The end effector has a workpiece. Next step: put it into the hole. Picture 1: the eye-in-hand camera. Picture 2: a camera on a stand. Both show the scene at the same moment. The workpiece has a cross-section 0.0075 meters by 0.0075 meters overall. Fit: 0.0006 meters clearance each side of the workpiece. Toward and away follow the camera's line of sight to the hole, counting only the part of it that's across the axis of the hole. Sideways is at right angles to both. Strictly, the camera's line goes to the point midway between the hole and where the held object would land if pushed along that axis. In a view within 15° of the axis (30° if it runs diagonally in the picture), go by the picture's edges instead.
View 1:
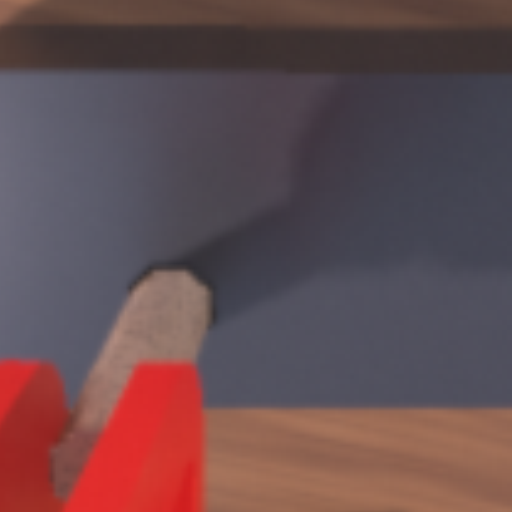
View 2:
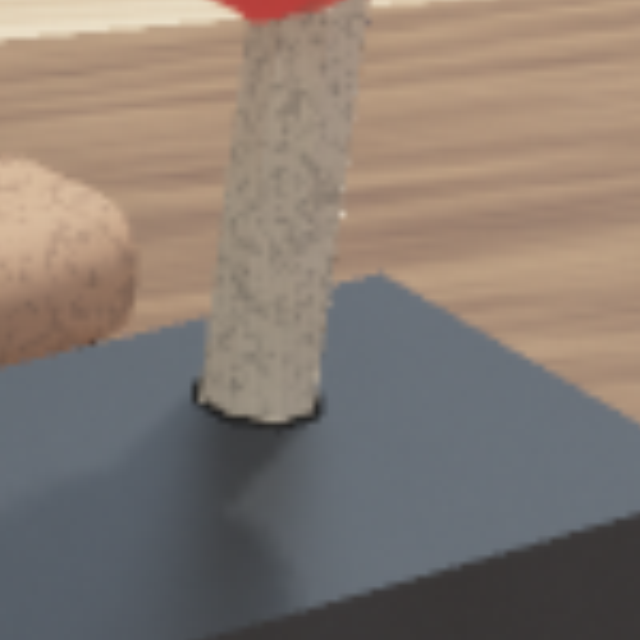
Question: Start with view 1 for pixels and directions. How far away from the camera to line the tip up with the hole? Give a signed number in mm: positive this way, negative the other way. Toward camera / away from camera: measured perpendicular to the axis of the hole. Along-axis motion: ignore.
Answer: 0.0
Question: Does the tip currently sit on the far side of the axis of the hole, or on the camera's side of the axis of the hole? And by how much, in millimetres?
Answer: 0.0 mm
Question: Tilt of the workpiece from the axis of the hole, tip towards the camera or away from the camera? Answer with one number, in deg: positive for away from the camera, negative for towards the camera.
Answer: 0.0
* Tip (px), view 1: [171, 304]
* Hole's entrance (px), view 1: [172, 304]
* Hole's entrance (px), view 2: [257, 398]
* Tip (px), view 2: [257, 396]
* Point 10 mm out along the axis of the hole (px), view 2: [275, 261]
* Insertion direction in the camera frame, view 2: [-0.07, 0.91, 0.40]
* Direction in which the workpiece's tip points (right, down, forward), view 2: [-0.07, 0.91, 0.40]
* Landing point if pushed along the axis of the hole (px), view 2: [257, 398]
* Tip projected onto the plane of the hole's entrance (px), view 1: [172, 304]
